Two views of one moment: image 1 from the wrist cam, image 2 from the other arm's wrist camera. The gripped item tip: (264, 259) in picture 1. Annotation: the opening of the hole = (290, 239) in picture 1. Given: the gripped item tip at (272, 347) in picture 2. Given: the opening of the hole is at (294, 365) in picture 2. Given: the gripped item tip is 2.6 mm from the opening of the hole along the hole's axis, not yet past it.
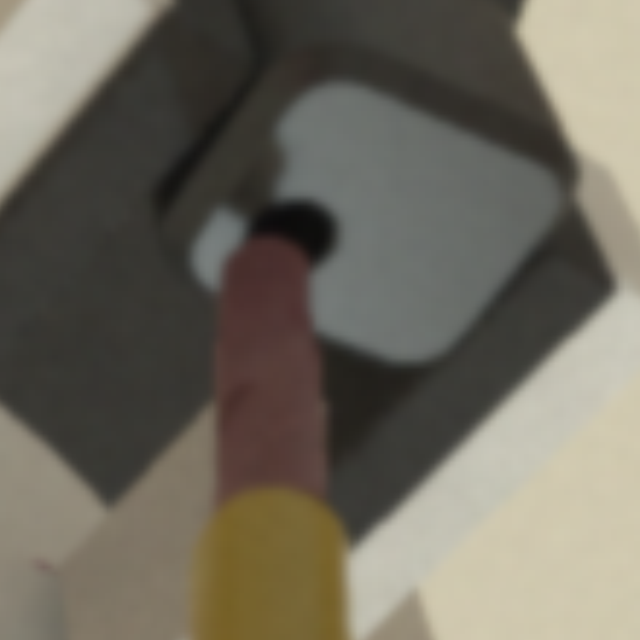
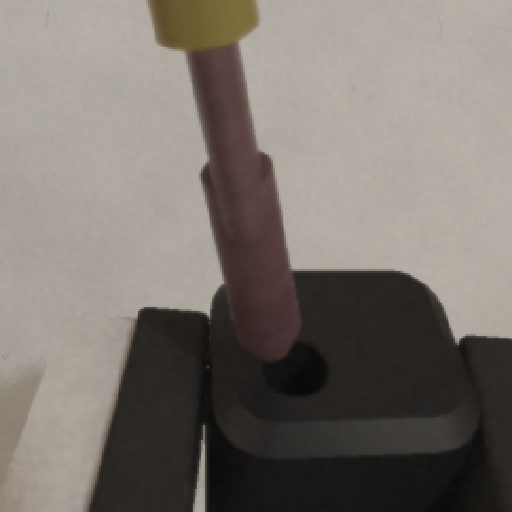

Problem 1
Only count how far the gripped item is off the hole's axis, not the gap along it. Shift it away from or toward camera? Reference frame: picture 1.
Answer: Away
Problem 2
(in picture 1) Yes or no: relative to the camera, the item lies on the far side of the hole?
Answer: No
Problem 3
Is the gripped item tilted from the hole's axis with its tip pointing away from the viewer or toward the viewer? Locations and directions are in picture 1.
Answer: away
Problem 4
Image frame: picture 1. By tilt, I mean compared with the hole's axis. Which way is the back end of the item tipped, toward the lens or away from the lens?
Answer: Toward the lens
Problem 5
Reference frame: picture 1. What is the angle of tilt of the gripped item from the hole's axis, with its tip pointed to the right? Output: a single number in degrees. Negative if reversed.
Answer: +7
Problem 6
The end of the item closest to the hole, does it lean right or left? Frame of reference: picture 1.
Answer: It leans right.
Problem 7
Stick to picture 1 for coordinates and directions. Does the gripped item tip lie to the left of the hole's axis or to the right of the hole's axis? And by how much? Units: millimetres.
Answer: 1.8 mm left
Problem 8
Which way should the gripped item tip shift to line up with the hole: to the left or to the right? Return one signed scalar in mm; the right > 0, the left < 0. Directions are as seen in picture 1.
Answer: +1.8
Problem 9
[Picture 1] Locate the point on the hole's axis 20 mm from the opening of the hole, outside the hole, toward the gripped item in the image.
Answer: (361, 476)
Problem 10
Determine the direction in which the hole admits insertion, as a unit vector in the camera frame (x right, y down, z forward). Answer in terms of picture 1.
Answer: [-0.14, -0.58, 0.80]
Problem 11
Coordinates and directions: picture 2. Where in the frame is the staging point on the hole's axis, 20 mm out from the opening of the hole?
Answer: (322, 165)
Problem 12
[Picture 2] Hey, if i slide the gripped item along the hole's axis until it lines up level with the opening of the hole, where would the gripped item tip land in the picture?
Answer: (269, 370)
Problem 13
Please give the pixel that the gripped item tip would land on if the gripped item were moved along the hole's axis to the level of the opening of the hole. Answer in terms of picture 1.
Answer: (256, 231)
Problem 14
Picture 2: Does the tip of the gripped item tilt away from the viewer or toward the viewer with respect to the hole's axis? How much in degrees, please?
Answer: 0 degrees
